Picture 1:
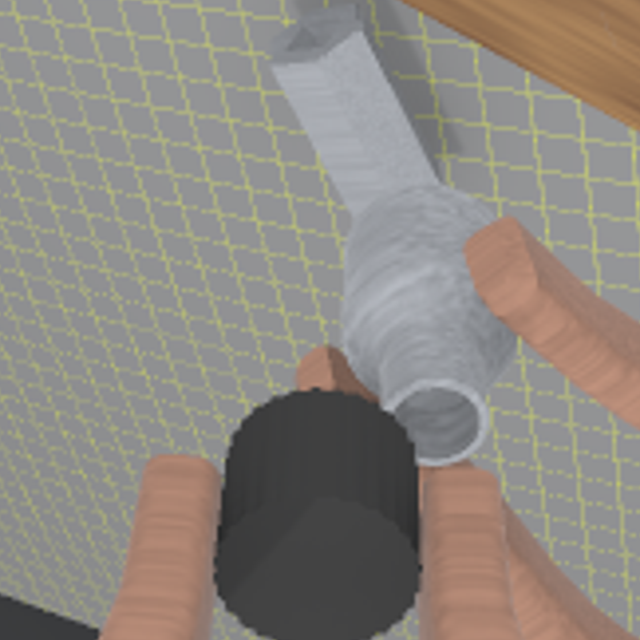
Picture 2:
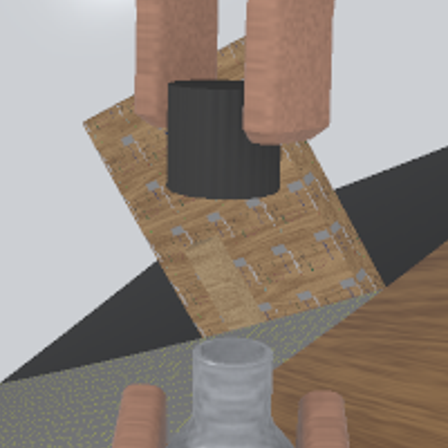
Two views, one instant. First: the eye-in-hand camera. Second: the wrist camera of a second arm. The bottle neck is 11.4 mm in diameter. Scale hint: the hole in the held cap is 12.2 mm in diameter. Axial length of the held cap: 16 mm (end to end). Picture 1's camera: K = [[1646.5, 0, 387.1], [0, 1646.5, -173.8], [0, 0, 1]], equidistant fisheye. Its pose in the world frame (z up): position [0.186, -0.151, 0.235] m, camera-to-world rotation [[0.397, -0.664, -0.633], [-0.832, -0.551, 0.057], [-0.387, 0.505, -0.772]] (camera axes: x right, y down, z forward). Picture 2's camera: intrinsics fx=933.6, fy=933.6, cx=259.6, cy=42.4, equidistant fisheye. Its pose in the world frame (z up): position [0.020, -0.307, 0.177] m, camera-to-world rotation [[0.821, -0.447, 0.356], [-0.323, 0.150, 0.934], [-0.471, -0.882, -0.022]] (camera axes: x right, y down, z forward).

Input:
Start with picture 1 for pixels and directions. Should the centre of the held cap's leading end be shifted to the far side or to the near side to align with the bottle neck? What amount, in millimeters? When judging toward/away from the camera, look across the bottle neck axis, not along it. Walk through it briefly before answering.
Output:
Picture 1: leading end at [321, 465], bottle neck at [435, 424]
Picture 2: leading end at [223, 188], bottle neck at [232, 350]
Let g be the gap along the axis, d the offset away from picture 1's camera, and s the offset to the right in picture 1
s ≈ -11.1 mm
In picture 1 it looks 3.2 mm out along the axis: 0.57 g + 0.82 d + 0.04 s = 3.2
In picture 2 it looks 24.8 mm out along the axis: 0.93 g - 0.28 d - 0.23 s = 24.8
Solving: g = 20.9 mm, d = -10.1 mm
Answer: Far side, 10.1 mm
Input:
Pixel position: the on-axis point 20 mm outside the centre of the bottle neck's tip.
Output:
[442, 542]
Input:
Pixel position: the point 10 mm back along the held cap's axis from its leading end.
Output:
[318, 532]
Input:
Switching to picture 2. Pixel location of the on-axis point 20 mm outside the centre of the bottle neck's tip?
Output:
[235, 215]
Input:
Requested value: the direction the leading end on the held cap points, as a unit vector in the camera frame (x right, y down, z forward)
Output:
[-0.03, 1.00, 0.04]
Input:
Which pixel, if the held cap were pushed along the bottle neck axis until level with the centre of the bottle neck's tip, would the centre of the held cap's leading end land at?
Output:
[220, 316]
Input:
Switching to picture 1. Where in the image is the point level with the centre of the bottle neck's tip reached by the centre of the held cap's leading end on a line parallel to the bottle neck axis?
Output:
[327, 345]
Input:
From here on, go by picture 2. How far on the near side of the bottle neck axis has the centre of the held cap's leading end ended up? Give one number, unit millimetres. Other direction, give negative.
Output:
-14.9
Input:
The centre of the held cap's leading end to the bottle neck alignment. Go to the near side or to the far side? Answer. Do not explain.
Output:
Near side
